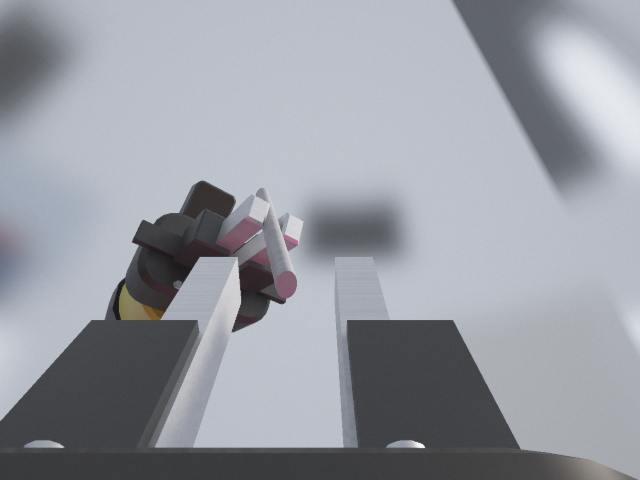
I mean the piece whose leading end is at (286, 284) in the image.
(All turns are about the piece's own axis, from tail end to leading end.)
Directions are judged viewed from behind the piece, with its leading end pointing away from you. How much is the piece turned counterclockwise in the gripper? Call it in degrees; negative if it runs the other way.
-31.2
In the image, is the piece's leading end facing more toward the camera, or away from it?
toward
